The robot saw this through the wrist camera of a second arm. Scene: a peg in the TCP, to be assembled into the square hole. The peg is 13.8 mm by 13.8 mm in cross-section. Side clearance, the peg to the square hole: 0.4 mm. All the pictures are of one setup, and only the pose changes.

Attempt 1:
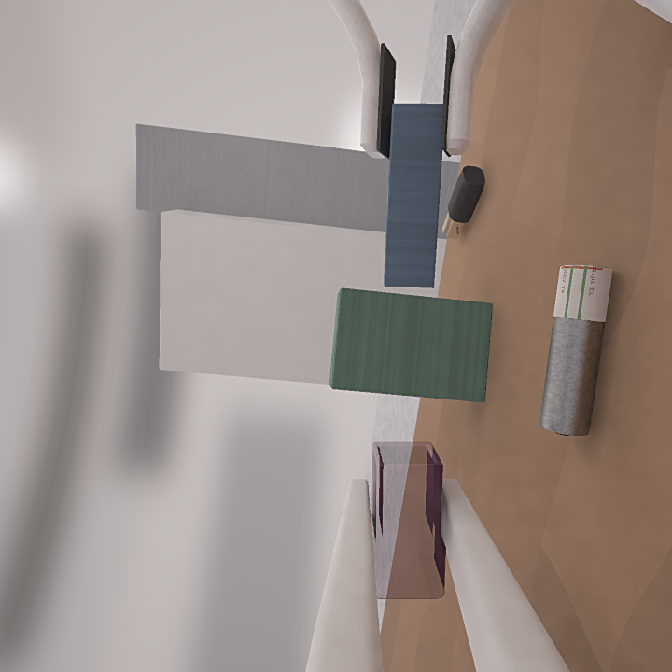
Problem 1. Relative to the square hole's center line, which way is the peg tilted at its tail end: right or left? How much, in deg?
Right, 2.0°
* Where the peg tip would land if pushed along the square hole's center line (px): (404, 449)

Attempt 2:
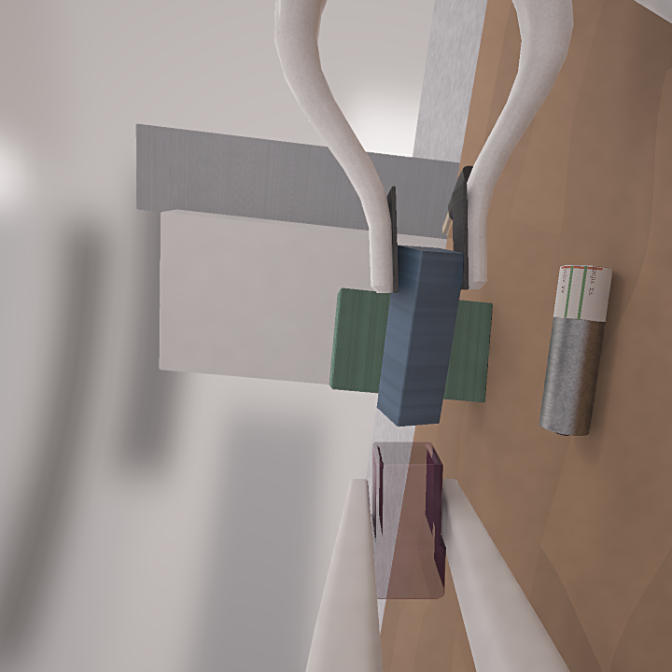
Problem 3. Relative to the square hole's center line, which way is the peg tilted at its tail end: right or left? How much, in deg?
Right, 6.5°
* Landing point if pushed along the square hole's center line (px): (406, 454)

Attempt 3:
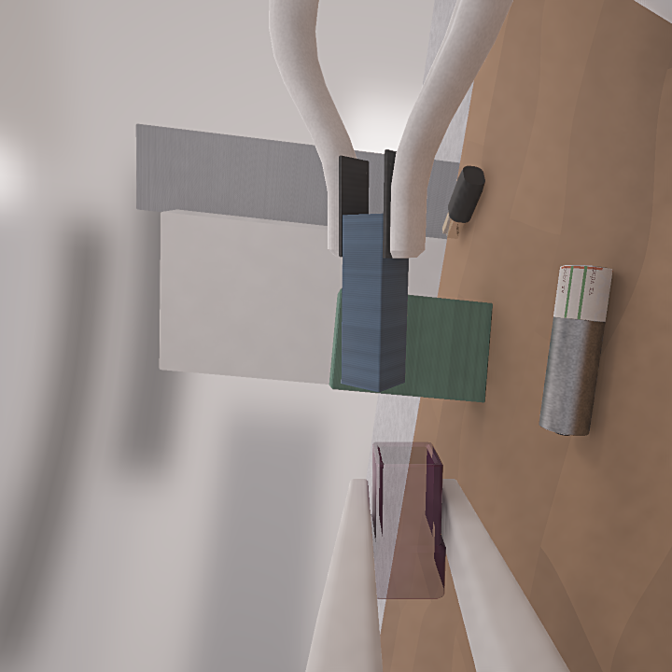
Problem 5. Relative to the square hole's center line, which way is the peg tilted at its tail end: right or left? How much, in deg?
Right, 0.6°
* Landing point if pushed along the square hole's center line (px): (372, 451)

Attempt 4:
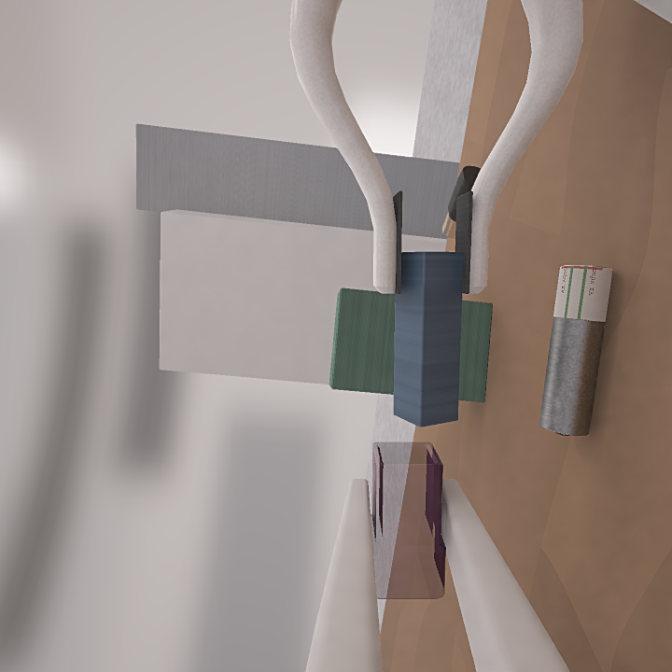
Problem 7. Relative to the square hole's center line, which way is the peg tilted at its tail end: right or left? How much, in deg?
0.0°
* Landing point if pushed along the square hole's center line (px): (424, 453)

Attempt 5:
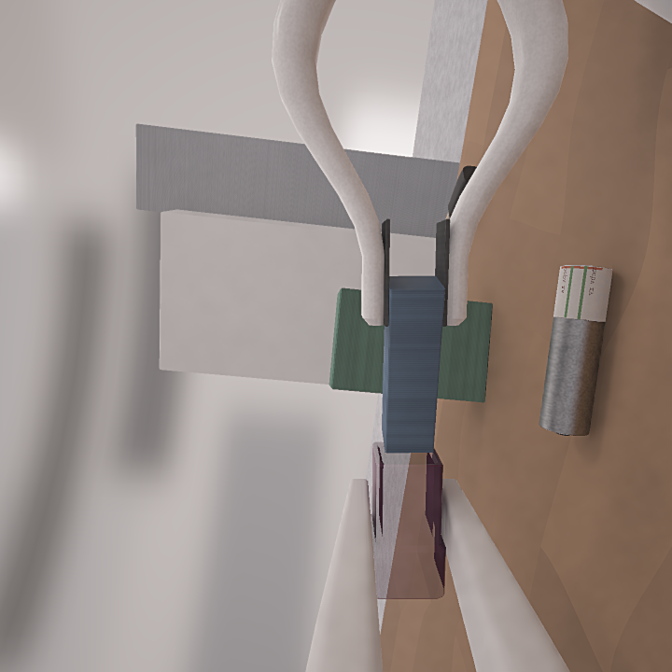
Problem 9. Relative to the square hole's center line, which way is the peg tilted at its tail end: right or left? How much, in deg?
Right, 1.4°
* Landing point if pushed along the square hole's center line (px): (406, 452)
